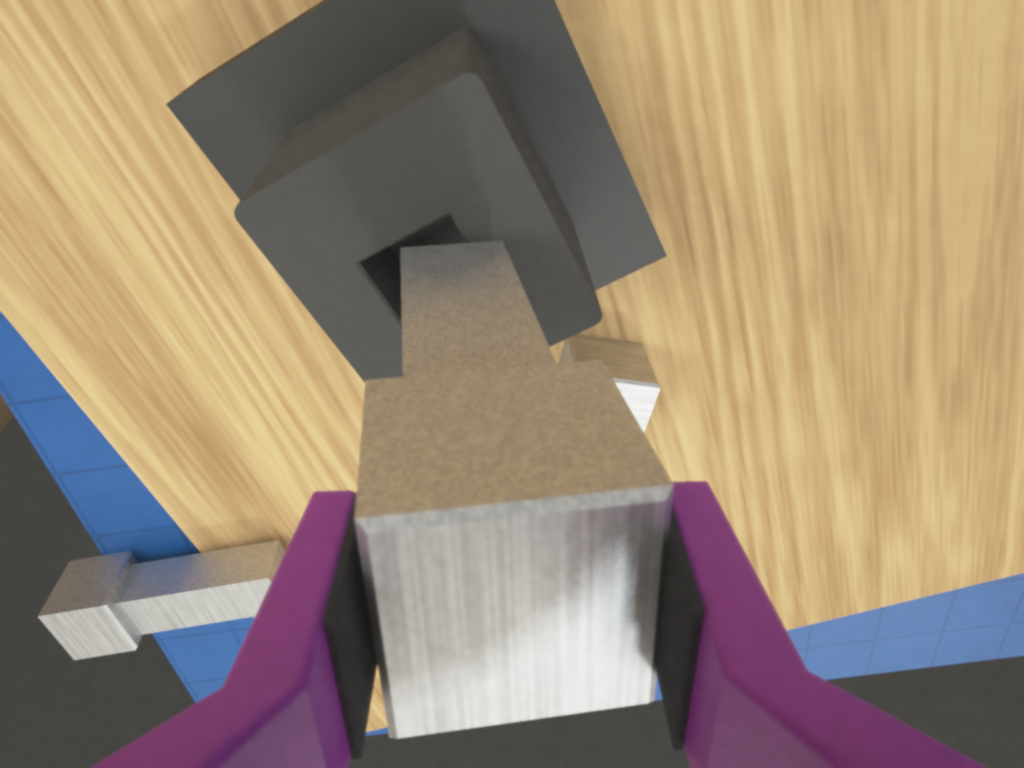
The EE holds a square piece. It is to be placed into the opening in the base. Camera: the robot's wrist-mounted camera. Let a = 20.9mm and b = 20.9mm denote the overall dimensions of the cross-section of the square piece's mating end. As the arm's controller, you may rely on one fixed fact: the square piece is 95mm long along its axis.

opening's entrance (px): (431, 281)
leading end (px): (454, 292)
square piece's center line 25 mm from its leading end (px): (464, 340)
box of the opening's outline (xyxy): [358, 215, 500, 341]
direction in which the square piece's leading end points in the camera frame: [-0.14, -0.46, 0.88]
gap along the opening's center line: 9.8 mm
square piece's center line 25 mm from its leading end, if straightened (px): (453, 355)
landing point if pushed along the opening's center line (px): (455, 271)

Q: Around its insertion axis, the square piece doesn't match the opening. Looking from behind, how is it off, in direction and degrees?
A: Clockwise by 27°

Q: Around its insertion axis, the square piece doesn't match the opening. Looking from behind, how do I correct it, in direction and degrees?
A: Counter-clockwise by 27°

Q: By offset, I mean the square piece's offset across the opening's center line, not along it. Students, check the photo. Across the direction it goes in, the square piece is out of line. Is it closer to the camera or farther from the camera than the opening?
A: Closer

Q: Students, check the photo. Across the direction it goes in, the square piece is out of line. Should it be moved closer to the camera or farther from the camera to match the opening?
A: Farther

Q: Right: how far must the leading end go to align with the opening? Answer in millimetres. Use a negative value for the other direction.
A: -5.3

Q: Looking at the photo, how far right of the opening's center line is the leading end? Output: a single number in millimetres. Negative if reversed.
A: +5.3

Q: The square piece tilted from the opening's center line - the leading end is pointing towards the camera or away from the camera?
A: away

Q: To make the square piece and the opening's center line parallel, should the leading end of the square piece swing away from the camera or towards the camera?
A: towards

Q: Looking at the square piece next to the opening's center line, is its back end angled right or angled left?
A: right

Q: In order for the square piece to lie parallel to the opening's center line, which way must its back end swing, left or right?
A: left
